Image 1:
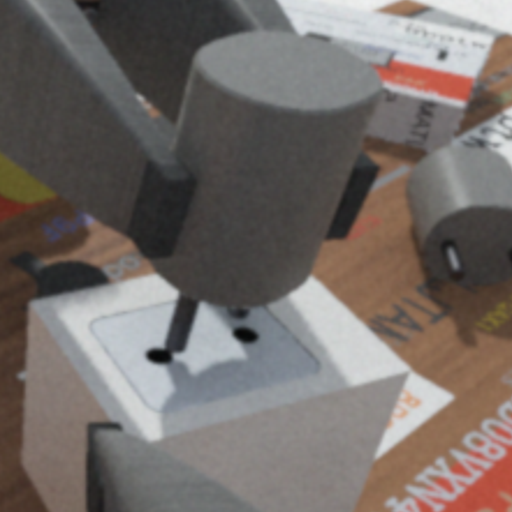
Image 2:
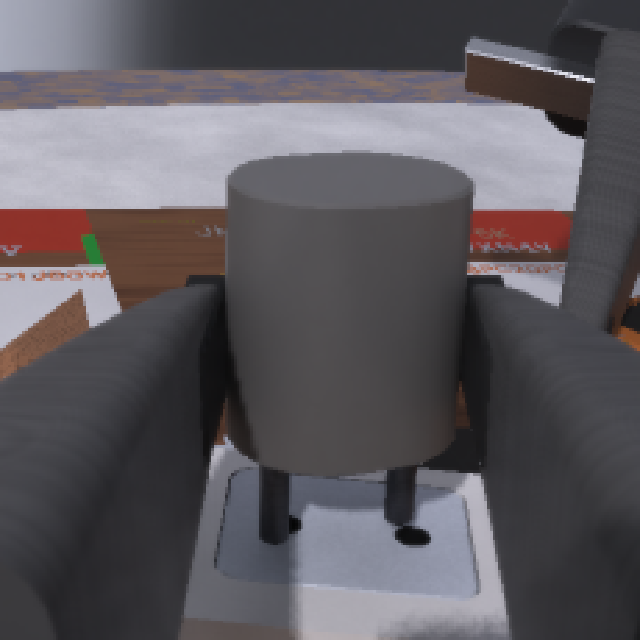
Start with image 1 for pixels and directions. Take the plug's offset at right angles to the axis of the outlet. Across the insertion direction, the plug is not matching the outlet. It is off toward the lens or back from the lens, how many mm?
Back from the lens, 2.8 mm.
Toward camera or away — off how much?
2.8 mm away from the camera.
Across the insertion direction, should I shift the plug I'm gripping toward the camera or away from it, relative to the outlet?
I should shift it toward the camera.
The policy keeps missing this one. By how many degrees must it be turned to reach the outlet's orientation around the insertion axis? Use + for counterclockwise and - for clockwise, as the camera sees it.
-20°
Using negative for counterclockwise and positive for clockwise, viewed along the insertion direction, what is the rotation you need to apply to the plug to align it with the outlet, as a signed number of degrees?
+20°
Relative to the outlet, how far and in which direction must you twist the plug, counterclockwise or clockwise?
Twist it 20° clockwise.
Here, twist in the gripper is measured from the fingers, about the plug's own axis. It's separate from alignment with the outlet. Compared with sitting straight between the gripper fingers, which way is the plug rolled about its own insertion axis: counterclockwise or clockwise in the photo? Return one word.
counterclockwise
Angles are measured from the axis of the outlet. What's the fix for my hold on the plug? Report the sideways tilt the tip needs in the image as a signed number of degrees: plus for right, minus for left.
5°
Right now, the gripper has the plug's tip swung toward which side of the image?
Left
